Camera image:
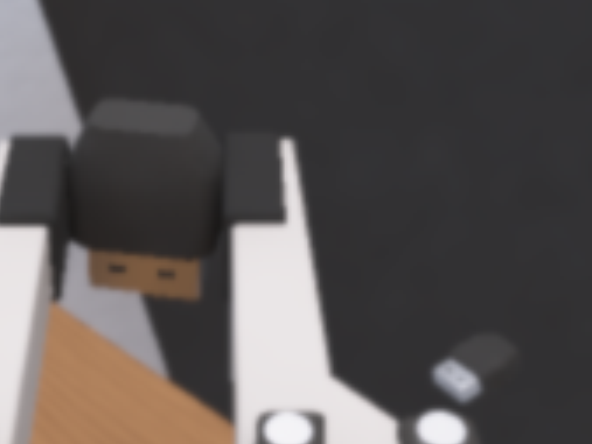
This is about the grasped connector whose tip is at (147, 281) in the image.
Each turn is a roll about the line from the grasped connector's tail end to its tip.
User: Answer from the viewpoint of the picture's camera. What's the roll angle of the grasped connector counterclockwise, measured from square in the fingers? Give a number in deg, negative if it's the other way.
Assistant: -10
